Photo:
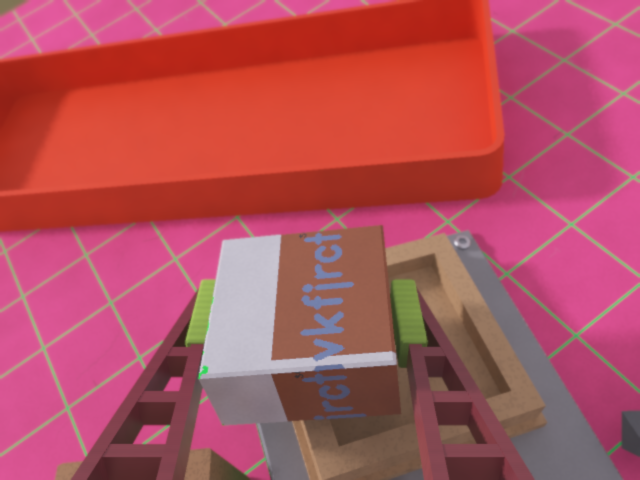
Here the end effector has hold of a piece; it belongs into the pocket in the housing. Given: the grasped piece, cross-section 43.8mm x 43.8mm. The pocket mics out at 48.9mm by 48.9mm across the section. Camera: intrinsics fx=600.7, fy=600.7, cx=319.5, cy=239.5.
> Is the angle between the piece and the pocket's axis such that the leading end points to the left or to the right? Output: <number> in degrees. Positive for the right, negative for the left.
8.8
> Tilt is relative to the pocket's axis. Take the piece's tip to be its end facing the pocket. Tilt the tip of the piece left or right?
Left
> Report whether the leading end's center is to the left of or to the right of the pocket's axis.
left
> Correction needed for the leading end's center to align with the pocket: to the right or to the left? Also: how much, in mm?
21.7 mm right
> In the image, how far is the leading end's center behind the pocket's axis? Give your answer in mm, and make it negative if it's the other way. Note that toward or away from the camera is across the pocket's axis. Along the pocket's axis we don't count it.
-8.7
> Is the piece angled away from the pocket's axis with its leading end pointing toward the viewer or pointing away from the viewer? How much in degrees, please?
5.9° toward
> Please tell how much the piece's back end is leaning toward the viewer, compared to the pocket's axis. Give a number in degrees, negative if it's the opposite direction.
-5.9
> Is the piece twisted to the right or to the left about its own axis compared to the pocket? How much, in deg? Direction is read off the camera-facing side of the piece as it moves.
17.9° left
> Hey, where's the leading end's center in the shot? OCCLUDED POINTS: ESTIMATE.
(312, 346)
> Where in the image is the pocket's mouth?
(392, 338)
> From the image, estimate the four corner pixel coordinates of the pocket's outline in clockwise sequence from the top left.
(285, 292), (434, 252), (511, 390), (338, 446)
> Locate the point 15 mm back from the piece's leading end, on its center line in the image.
(303, 312)
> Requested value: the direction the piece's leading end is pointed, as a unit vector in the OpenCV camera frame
[0.14, 0.71, 0.69]
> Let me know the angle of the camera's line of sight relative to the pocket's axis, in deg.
30.1
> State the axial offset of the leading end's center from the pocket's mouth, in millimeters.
6.8
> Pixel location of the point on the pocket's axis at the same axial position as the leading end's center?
(394, 326)
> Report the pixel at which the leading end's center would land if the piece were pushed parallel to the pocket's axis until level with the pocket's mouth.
(312, 358)
